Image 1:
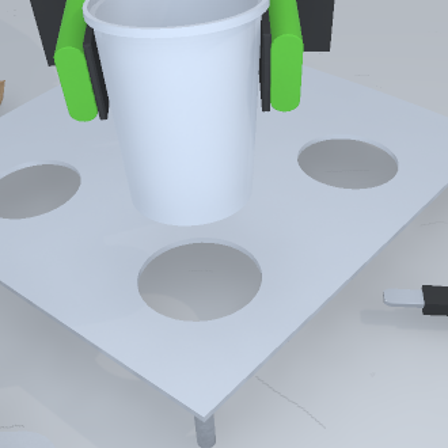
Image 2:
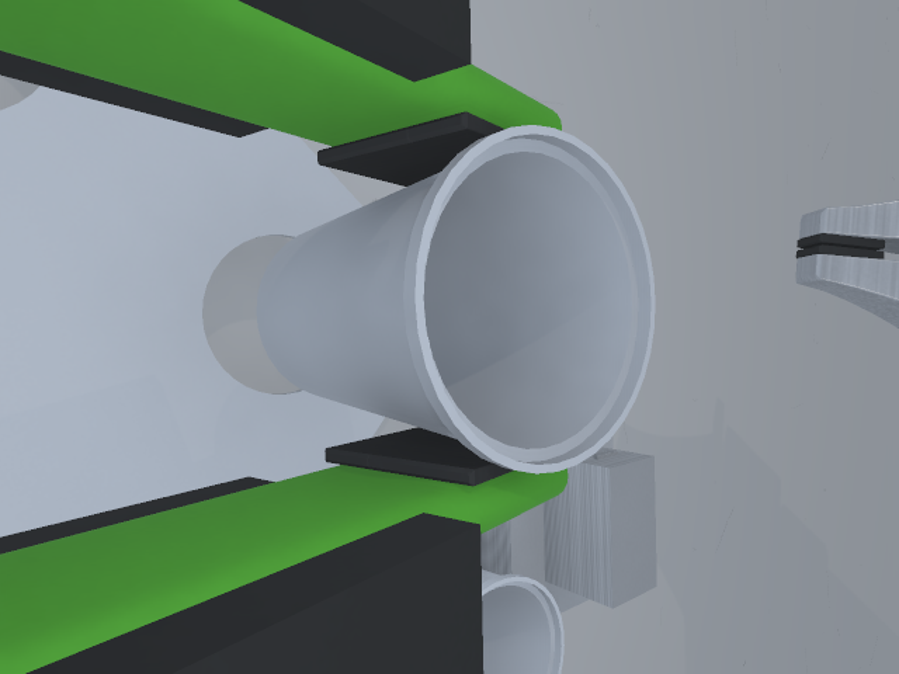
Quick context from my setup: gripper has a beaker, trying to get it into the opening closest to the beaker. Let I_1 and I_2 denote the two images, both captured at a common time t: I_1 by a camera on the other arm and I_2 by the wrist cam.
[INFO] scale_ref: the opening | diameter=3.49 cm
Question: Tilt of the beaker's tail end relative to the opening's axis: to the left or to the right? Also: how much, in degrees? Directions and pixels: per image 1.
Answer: 0°

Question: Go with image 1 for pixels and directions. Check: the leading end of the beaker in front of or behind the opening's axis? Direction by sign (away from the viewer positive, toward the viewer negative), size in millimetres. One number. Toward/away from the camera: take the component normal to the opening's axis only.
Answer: +2.2

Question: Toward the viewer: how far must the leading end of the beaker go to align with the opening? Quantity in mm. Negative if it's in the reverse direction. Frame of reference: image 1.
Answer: +2.2
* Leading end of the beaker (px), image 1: (191, 189)
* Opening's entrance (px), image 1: (199, 276)
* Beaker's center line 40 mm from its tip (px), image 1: (179, 45)
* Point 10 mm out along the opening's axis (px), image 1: (197, 249)
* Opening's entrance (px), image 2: (283, 314)
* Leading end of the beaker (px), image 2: (339, 312)
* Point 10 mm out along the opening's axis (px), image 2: (304, 313)
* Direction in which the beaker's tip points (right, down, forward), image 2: [-0.62, 0.00, 0.78]
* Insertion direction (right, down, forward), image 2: [-0.63, 0.00, 0.78]
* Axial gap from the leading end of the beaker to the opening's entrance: 28.3 mm
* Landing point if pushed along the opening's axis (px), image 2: (274, 316)
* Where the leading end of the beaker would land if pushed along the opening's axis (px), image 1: (198, 271)

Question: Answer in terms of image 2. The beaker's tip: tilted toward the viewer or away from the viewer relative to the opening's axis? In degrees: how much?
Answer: Away, 1°
